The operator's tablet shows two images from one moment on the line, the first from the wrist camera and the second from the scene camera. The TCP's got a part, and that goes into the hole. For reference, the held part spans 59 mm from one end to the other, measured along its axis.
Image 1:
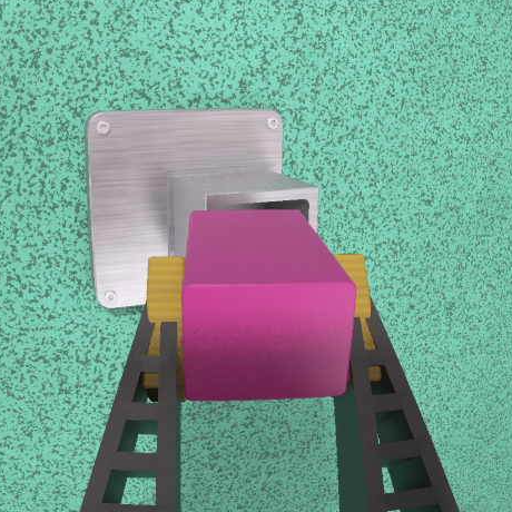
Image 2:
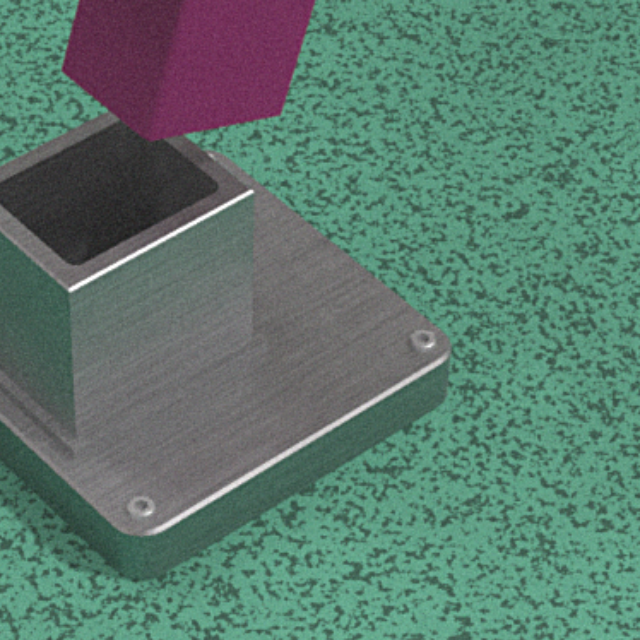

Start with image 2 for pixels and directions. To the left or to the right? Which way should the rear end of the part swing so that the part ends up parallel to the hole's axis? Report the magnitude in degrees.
15° left

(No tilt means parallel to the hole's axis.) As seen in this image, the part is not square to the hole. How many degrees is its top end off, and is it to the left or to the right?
15 degrees, to the right

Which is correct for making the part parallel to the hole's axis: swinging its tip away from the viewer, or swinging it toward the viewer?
away

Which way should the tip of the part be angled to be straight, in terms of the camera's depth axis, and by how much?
Away from the camera, 12°

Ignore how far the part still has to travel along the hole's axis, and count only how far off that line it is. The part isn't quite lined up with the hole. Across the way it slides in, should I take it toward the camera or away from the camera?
toward

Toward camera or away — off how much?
6 mm away from the camera.

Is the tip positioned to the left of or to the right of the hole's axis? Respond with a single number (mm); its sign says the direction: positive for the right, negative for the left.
12

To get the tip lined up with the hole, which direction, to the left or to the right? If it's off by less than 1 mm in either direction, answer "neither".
left

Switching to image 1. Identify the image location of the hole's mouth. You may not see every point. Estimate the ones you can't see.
(264, 240)

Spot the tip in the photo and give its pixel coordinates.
(245, 251)

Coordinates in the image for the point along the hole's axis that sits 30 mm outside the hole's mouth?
(309, 268)

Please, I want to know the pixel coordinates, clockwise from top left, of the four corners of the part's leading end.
(189, 210), (301, 209), (298, 289), (190, 291)

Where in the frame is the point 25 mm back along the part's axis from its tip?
(253, 281)

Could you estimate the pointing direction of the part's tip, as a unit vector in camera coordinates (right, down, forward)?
[-0.01, -0.21, 0.98]

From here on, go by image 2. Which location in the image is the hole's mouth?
(104, 189)

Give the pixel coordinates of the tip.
(171, 93)

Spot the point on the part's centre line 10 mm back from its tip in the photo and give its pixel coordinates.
(186, 41)

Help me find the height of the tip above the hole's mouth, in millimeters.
16

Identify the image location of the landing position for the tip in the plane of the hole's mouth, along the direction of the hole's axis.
(172, 164)

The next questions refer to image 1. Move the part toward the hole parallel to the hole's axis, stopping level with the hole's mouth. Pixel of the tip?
(225, 237)
